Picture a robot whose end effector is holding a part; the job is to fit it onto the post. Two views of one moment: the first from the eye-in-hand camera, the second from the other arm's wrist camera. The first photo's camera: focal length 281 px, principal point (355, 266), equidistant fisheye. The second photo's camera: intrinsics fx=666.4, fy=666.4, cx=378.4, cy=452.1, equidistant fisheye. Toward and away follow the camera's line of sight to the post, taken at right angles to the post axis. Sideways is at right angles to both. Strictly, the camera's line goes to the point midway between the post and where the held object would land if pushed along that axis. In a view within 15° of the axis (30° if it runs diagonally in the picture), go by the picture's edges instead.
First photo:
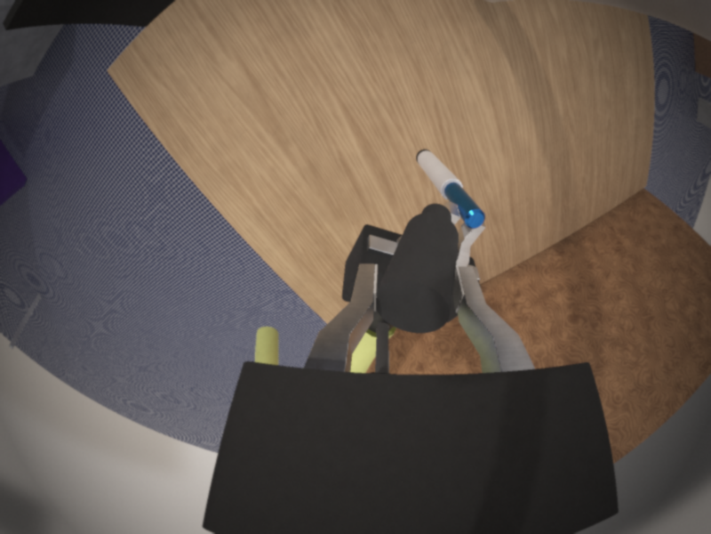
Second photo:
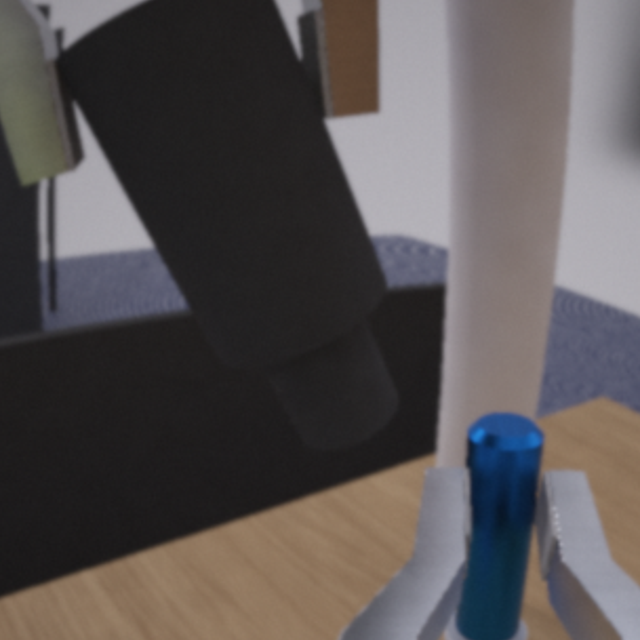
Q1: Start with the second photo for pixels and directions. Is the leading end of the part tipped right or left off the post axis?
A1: Right
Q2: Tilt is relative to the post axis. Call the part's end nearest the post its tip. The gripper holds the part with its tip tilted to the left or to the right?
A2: The tip is tilted to the right.
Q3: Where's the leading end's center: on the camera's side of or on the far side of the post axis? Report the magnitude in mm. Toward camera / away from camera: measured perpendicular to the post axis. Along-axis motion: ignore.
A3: Camera's side, 7.1 mm
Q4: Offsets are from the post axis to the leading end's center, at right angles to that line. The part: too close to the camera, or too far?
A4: Too close
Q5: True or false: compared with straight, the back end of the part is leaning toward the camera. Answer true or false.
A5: true
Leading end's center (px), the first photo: (436, 216)
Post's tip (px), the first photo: (476, 220)
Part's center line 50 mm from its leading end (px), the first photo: (424, 263)
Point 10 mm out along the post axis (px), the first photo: (481, 227)
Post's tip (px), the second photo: (506, 424)
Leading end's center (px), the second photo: (349, 416)
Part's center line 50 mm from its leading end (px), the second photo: (239, 187)
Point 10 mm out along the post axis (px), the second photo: (510, 379)
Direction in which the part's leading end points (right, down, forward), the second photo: [0.35, 0.74, 0.57]
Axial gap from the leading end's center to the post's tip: 4.0 mm
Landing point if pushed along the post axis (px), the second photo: (350, 434)
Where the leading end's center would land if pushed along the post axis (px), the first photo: (434, 214)
